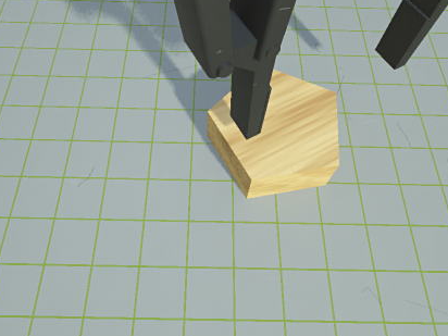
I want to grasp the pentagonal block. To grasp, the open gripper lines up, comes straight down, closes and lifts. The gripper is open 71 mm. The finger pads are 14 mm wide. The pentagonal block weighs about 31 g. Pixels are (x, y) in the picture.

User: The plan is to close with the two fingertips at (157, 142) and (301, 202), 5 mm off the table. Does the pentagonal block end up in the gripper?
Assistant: No.
